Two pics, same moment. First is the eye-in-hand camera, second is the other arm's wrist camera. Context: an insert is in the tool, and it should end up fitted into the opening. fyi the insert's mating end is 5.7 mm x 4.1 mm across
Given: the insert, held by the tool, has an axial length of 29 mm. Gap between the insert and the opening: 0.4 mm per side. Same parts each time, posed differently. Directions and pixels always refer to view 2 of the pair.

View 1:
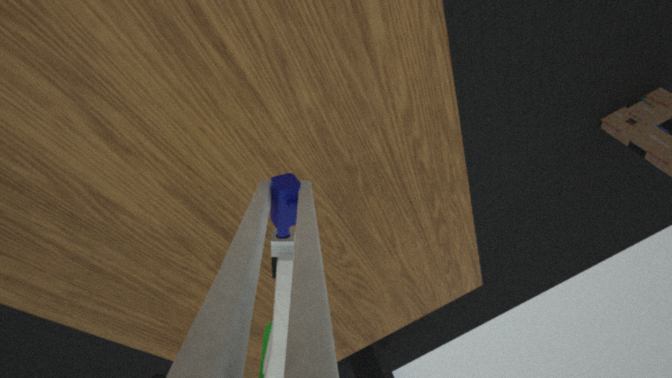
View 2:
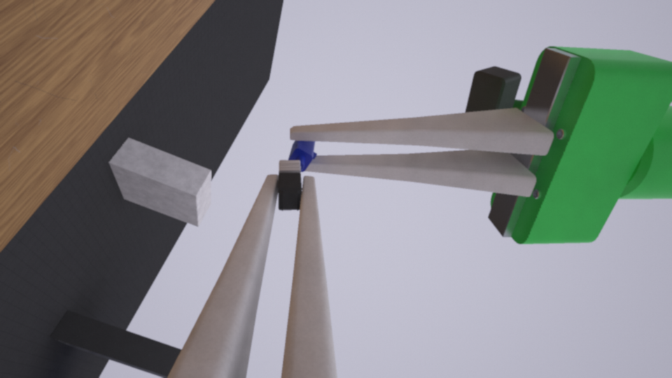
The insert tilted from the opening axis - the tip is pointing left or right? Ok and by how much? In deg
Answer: Left, 7°
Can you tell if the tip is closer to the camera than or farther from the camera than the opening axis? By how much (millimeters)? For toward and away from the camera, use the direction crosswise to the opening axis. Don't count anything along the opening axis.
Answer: Farther, 1 mm
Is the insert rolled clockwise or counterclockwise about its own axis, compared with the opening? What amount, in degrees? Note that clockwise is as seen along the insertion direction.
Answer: Counterclockwise, 29°
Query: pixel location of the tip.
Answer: (298,167)
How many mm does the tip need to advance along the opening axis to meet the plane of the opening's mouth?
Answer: 4 mm

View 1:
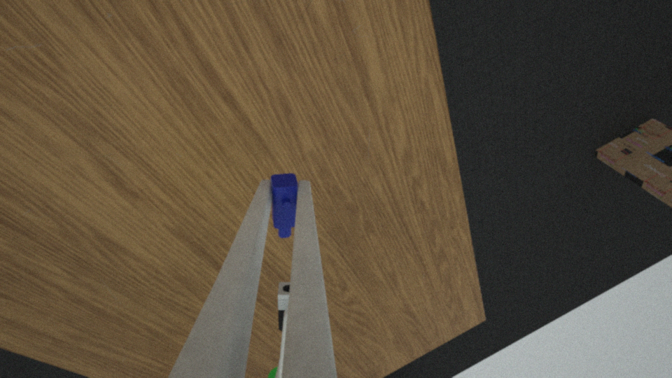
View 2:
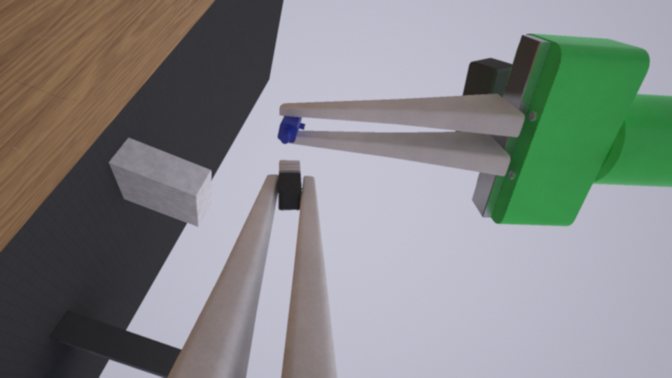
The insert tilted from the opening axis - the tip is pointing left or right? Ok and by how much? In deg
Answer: Left, 9°
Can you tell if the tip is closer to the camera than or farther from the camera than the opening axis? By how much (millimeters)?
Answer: Closer, 2 mm
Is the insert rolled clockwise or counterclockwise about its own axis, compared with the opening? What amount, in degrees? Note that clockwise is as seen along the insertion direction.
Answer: Counterclockwise, 12°
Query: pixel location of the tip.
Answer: (284,139)
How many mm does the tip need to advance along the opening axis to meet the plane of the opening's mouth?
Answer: 28 mm

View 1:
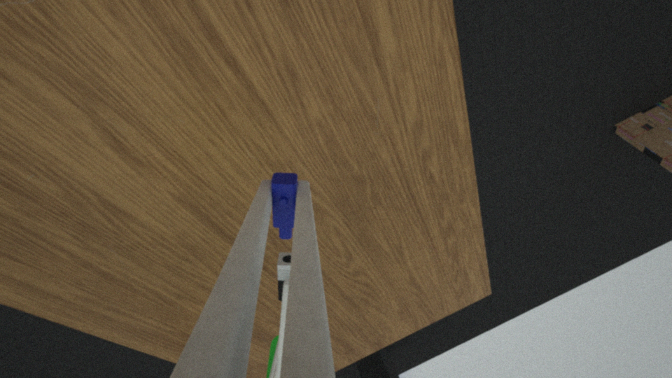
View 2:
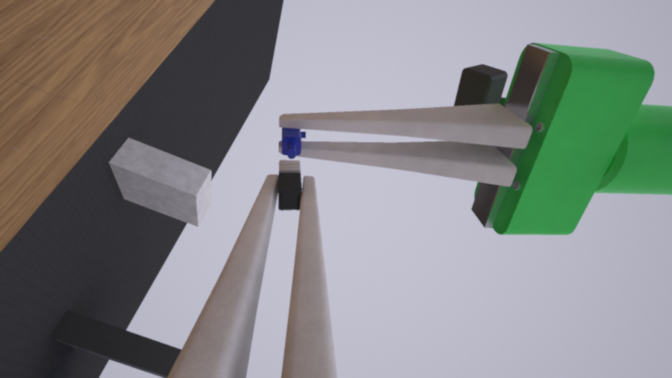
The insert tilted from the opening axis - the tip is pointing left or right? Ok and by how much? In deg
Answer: 0°
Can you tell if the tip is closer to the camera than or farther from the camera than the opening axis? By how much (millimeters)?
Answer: Closer, 1 mm
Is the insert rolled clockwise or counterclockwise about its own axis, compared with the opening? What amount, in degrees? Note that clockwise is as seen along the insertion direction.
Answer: 0°
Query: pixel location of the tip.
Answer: (291,153)
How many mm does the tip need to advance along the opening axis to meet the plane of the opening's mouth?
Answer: 14 mm

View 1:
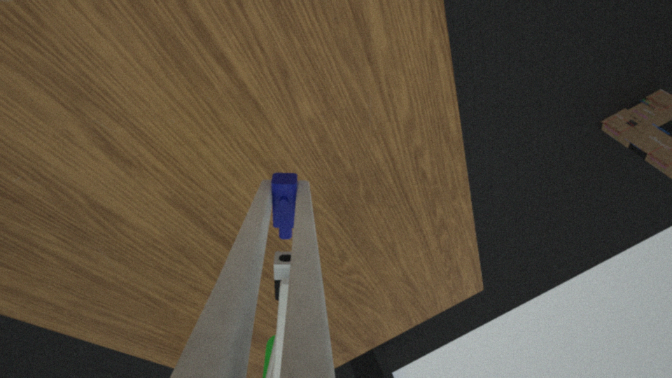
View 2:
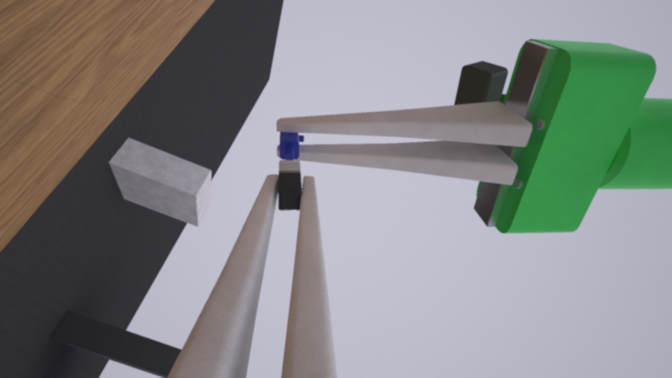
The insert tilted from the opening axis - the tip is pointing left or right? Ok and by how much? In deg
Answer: 0°
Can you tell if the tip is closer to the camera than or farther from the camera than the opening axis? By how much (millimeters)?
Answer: 0 mm
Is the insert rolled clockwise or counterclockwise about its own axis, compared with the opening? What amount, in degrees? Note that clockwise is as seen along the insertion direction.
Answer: 0°
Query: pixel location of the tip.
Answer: (289,158)
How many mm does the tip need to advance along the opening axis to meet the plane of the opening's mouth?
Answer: 12 mm

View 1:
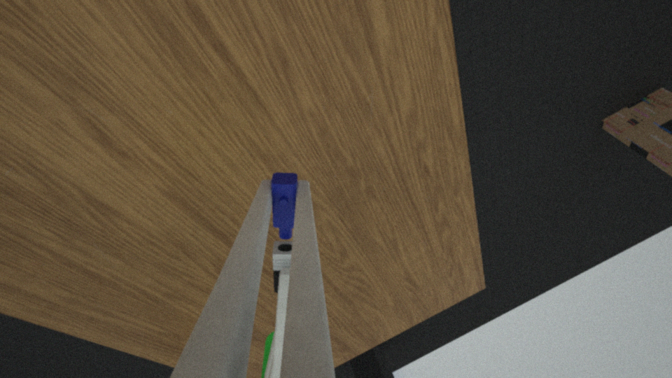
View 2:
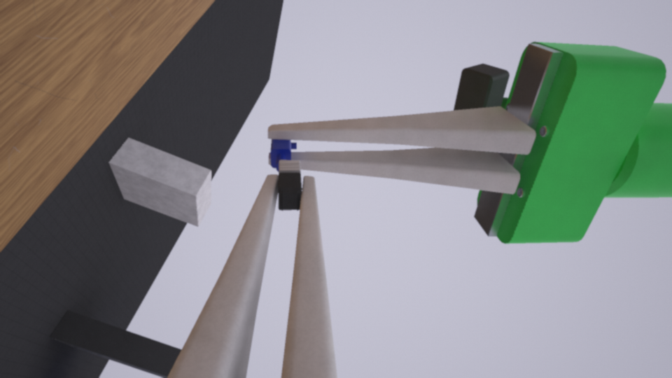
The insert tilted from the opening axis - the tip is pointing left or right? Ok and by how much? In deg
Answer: 0°
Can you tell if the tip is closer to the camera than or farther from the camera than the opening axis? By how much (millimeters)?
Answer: 0 mm
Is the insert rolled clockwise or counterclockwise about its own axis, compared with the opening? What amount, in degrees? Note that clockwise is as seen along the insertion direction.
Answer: Clockwise, 1°
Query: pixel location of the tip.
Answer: (280,167)
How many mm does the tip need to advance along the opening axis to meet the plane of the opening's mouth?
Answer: 3 mm

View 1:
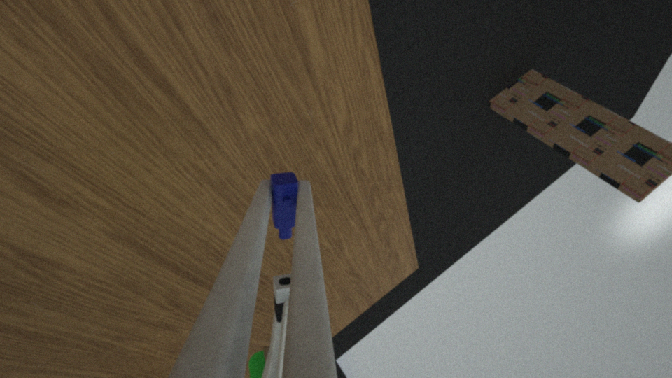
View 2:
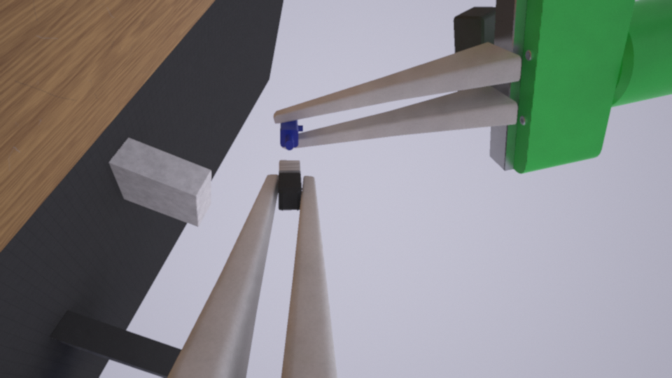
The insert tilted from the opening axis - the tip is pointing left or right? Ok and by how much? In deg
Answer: 0°
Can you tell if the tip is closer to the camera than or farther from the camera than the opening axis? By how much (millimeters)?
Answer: 0 mm
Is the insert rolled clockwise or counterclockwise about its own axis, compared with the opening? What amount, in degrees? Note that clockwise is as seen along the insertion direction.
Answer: 0°
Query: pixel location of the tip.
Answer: (289,145)
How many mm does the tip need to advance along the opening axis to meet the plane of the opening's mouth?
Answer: 27 mm
